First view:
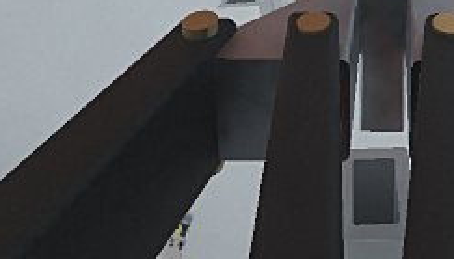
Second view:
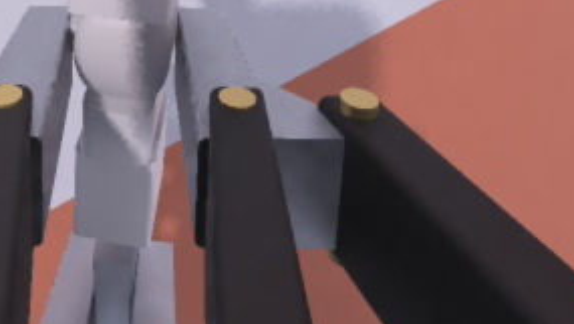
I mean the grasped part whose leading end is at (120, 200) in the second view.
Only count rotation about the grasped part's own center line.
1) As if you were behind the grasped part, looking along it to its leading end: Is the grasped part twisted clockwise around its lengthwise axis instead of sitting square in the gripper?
yes
